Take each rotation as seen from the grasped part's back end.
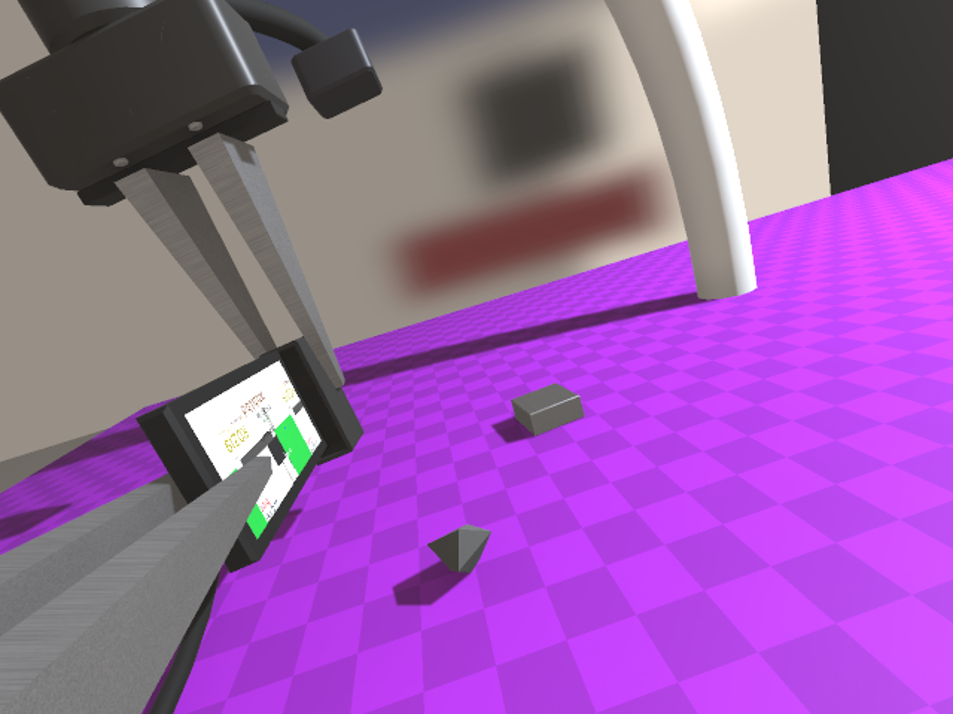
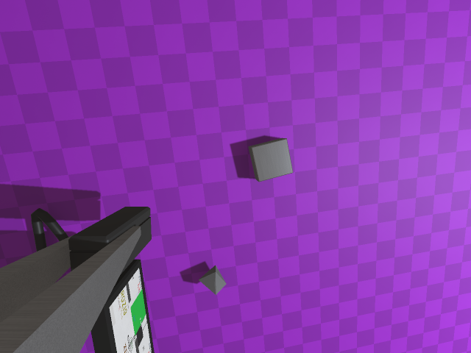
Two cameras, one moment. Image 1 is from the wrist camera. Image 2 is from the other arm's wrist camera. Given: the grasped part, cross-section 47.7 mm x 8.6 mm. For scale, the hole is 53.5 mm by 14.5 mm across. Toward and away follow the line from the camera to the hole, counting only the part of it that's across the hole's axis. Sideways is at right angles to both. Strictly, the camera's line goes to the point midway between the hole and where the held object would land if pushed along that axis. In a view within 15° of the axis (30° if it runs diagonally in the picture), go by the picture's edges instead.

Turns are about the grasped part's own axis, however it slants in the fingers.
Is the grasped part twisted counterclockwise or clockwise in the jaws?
counterclockwise
